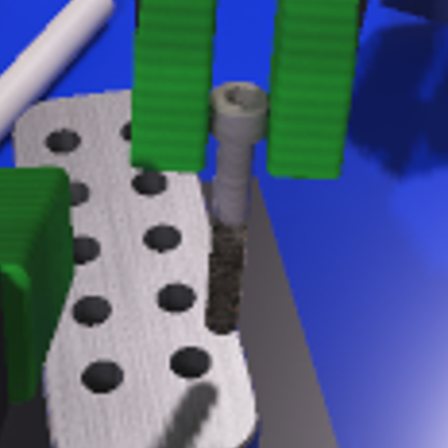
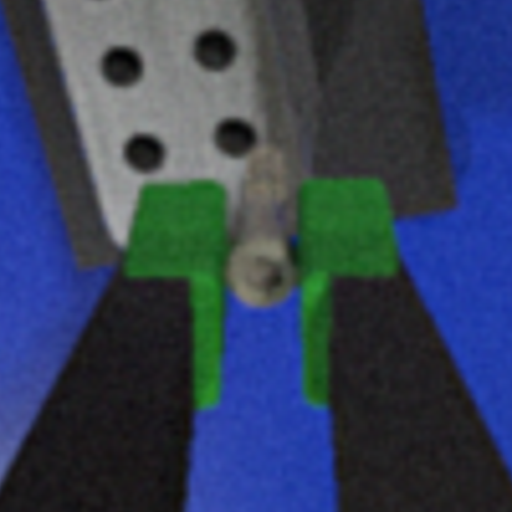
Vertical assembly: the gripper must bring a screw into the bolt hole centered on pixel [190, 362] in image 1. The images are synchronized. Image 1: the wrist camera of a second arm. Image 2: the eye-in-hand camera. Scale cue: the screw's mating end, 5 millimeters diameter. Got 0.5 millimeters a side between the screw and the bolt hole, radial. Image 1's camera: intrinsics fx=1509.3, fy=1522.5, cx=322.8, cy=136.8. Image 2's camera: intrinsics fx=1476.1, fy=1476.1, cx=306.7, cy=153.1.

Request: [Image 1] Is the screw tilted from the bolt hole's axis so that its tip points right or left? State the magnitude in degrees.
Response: left, 3.9°

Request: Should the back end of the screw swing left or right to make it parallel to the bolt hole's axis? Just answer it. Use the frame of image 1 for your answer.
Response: left

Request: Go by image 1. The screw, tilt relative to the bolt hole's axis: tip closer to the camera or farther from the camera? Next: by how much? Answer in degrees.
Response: closer, 5.6°
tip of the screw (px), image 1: (221, 324)
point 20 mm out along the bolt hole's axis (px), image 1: (187, 266)
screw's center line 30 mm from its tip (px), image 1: (235, 152)
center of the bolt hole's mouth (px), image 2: (235, 137)
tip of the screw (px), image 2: (264, 161)
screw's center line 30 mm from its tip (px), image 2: (263, 245)
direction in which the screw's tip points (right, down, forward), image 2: [-0.02, -0.30, 0.95]
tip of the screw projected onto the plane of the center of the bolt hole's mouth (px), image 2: (268, 137)
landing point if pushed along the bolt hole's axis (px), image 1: (221, 361)

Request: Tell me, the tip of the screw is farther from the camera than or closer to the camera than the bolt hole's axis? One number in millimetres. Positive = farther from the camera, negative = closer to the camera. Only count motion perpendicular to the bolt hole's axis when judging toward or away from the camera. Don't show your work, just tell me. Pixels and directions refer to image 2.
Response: -1.0
